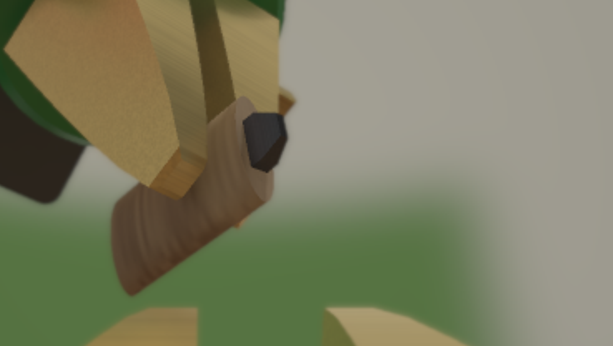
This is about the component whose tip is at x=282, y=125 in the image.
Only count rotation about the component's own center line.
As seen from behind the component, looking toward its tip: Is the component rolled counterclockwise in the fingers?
No
